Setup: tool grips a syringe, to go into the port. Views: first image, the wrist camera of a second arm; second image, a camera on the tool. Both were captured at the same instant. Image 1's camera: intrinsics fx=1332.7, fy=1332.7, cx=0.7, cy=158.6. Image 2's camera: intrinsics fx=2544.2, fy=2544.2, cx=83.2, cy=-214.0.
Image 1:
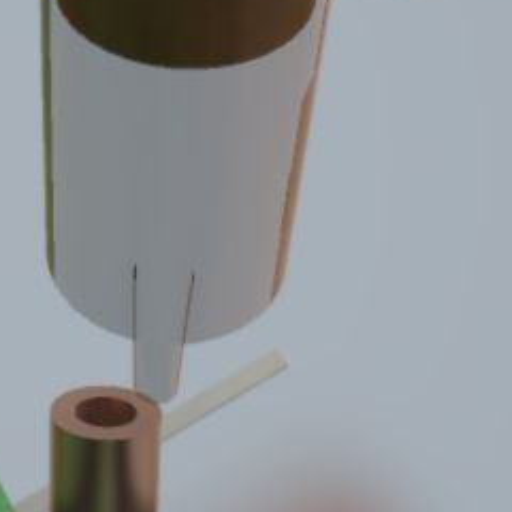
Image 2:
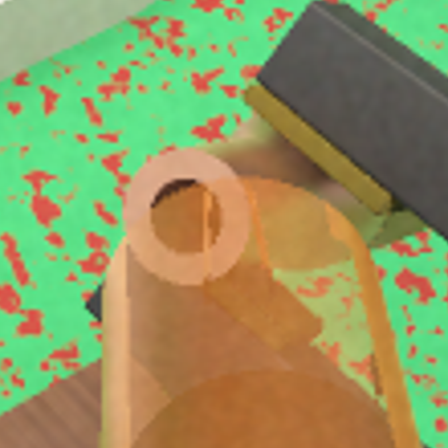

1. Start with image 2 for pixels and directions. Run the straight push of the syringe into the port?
No. Swing the syringe's tail end 23° toward the top of the picture and 15° away from the viewer, pivoting on its tip. Shift the syringe 5.0 mm away from the viewer. Then guide it straight in.
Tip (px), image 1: [155, 386]
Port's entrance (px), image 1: [105, 411]
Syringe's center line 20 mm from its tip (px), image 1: [166, 233]
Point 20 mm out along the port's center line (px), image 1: [111, 205]
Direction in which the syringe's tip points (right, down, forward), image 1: [0.04, 0.71, 0.70]
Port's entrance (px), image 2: [186, 216]
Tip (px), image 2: [229, 202]
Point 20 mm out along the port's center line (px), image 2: [93, 241]
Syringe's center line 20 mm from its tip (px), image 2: [243, 320]
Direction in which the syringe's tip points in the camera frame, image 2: [0.01, -0.23, 0.97]
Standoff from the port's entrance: 4.0 mm
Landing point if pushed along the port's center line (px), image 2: [245, 197]
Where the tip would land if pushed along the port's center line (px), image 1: [154, 426]
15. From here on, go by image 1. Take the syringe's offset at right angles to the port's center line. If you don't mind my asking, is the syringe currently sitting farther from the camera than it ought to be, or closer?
closer
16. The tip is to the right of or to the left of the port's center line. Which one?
Right
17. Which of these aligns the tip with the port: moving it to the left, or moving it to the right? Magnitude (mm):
4.4 mm left
